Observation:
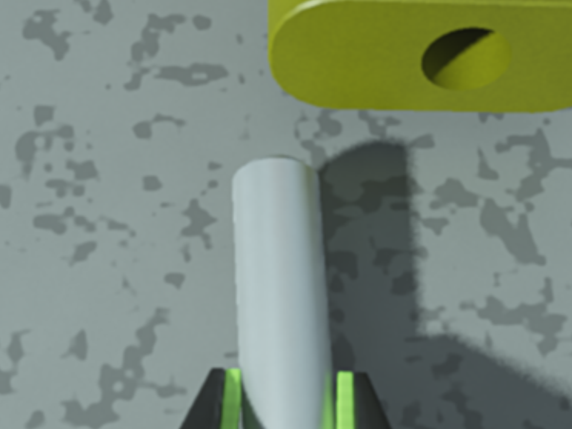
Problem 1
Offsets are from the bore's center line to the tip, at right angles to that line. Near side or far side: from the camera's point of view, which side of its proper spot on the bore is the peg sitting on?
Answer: Far side
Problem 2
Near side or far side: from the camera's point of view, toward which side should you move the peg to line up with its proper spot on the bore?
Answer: Near side
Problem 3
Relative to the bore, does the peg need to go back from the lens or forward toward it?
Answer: Forward toward the lens, 2 mm.
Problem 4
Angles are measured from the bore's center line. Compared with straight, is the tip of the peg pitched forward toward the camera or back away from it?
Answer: The tip is pitched forward toward the camera.
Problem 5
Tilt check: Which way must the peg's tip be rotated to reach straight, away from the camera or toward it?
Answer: The tip must be rotated 2.9° away from the camera.
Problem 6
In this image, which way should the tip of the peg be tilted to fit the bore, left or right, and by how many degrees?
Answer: Right, 1.9 degrees
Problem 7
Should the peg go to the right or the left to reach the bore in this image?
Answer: The right
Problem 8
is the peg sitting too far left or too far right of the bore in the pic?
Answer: too far left
